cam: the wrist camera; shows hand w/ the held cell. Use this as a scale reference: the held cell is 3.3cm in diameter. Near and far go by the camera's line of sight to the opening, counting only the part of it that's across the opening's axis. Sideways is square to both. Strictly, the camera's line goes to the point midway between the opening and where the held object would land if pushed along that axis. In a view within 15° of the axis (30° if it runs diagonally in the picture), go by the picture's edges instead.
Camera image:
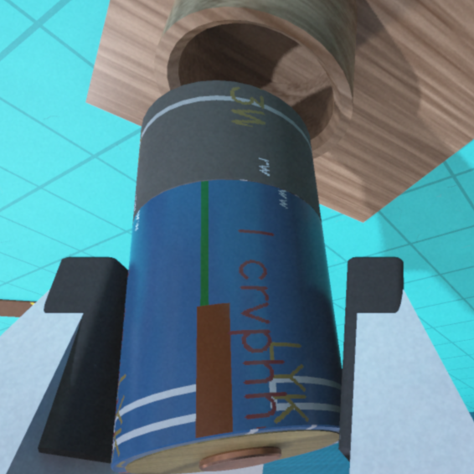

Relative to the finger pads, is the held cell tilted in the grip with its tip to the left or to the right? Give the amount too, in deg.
10° left
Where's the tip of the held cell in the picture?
[231, 146]
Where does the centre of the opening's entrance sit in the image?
[258, 100]
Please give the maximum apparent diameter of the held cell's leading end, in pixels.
170
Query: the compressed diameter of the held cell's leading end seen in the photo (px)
115
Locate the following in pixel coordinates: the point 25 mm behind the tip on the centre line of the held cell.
[234, 248]
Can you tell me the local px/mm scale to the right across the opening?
4.8
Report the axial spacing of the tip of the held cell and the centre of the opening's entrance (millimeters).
14
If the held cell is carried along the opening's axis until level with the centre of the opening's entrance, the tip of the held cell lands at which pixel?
[240, 100]
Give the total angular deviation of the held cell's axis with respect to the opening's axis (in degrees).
10
